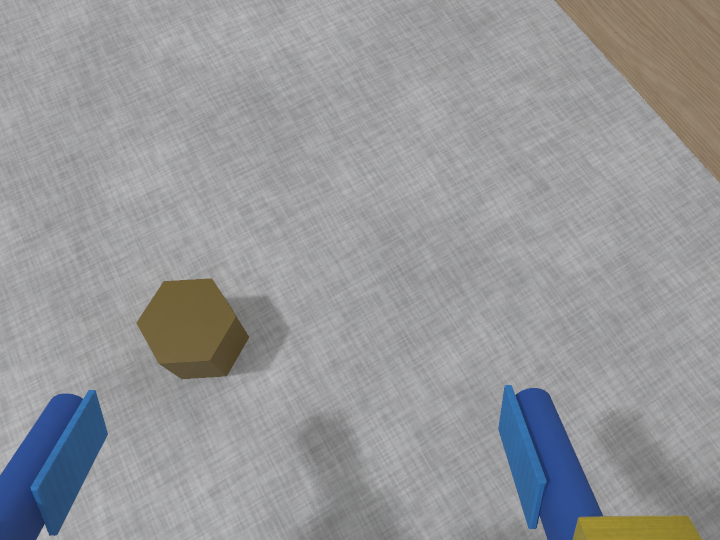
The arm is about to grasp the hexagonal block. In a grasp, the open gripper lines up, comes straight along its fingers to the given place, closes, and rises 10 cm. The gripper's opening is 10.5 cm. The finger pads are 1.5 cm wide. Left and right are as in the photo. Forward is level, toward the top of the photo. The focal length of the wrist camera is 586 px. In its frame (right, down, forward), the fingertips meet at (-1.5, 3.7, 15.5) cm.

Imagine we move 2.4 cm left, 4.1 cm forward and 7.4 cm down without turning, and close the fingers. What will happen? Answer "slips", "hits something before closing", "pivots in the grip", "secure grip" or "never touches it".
secure grip
